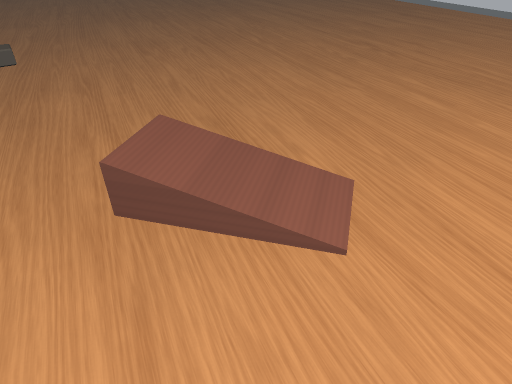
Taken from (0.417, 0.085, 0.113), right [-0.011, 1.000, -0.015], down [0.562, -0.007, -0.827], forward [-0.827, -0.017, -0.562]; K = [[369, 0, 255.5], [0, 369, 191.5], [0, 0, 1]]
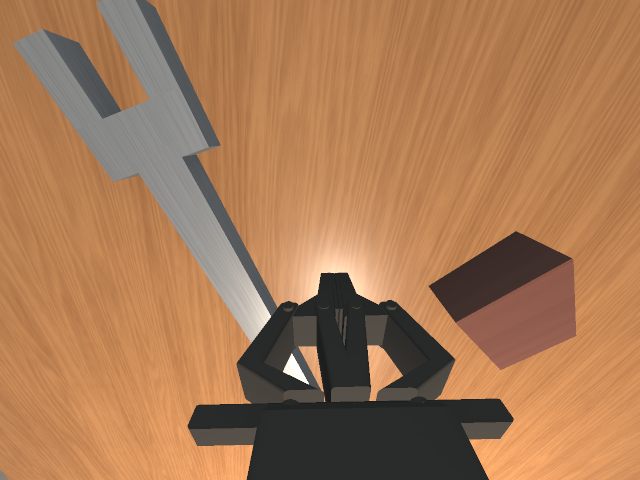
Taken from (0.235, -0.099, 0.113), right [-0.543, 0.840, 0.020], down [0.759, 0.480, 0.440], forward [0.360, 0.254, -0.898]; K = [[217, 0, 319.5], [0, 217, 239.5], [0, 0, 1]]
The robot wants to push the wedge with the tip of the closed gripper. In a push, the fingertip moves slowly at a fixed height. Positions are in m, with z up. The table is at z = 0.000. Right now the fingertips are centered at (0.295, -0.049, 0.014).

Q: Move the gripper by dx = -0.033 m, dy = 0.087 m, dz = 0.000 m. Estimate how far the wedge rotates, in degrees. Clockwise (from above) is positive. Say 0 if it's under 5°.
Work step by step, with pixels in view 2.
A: The push goes from (333, 286) to (481, 310).
In view 2, it goes mostly right.
The center of mass is at (508, 309). Projected to the push's height, it's at (513, 313).
The push's line passes through the center of mass.
Pushing right, through the center of mass, slides it with almost no turn.
Answer: 0

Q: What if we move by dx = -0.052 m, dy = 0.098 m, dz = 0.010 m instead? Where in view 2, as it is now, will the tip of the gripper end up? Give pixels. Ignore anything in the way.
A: (535, 308)

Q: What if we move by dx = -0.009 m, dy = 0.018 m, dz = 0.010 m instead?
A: (373, 300)

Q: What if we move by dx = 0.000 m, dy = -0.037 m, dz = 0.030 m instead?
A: (262, 293)

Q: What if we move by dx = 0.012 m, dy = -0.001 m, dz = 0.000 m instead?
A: (321, 299)
